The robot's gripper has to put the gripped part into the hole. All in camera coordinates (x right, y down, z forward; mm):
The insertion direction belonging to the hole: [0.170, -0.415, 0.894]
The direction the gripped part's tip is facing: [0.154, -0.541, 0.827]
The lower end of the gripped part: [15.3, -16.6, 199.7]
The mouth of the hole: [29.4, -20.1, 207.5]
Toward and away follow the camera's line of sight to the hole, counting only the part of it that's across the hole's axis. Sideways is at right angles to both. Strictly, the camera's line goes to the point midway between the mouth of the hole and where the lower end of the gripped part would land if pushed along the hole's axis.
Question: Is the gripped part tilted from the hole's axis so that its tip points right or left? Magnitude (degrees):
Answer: Left, 2 degrees

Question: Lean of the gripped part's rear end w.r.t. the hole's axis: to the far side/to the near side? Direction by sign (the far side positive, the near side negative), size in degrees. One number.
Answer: 8

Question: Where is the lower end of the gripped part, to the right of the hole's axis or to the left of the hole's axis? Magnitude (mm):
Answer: Left, 12.3 mm
